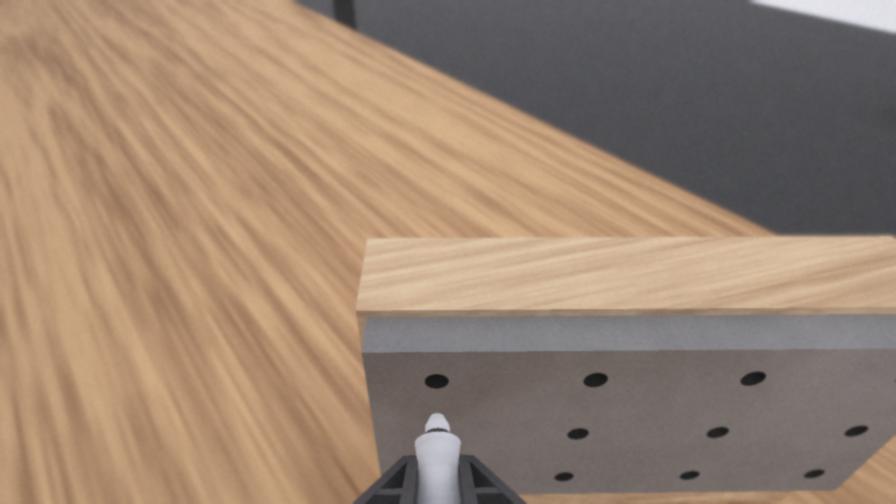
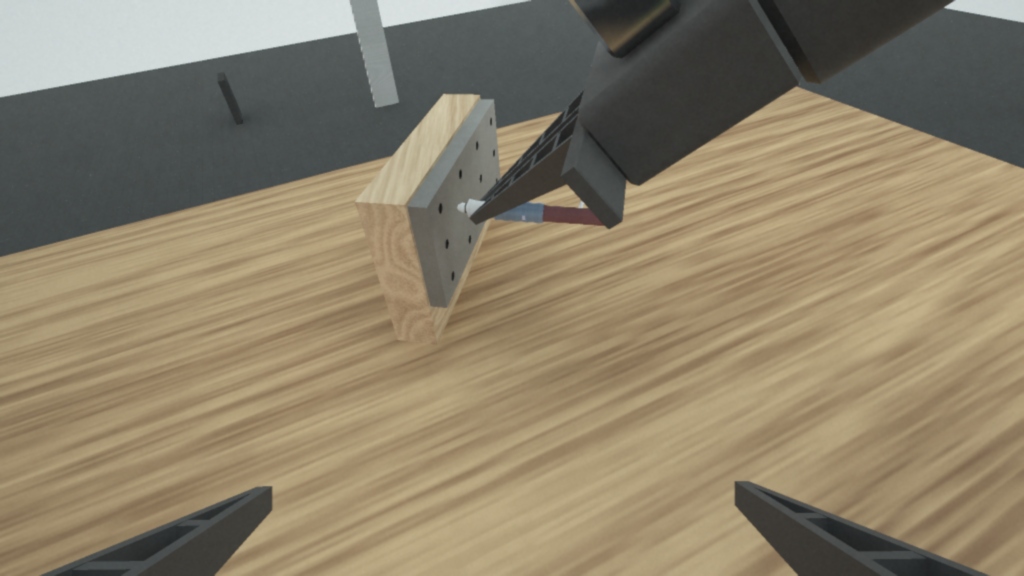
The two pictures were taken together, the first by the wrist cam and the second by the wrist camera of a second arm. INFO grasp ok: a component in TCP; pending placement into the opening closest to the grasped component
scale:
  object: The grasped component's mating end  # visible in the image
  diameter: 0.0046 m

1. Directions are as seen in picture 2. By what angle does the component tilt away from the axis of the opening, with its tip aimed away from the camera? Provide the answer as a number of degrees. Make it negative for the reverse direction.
-1
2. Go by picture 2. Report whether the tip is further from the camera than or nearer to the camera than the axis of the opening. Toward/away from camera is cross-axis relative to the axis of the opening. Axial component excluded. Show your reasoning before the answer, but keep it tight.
Picture 2: tip at [458, 207], opening at [440, 208]
Picture 1: tip at [437, 417], opening at [436, 381]
Let g be the gap along the axis, d the offset away from picture 2's camera, and s the offset downward in picture 2
s ≈ -1.1 mm
In picture 2 it looks 8.5 mm out along the axis: 0.94 g + 0.35 d = 8.5
In picture 1 it looks 0.1 mm across the axis (right is positive): 0.84 d - 0.55 s = 0.1
Solving: g = 9.3 mm, d = -0.6 mm
Final answer: Nearer
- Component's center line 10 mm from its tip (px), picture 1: [438, 466]
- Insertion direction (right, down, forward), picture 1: [-0.02, -0.65, 0.76]
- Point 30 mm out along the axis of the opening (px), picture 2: [500, 212]
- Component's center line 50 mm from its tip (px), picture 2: [562, 214]
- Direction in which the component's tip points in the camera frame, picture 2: [-0.98, -0.10, 0.18]
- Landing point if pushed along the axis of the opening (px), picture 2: [440, 206]
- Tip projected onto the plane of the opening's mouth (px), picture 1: [436, 377]
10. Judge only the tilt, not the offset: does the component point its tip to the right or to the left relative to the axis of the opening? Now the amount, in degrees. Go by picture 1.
Left, 1 degree
